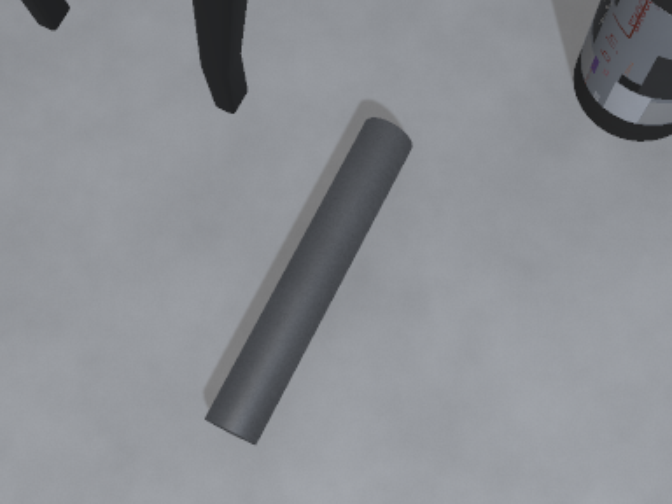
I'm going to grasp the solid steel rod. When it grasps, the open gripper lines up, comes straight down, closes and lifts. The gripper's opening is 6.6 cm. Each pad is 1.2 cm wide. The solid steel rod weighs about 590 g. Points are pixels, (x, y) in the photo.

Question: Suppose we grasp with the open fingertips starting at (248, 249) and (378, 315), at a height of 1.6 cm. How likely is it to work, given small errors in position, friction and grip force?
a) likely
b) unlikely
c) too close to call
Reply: c
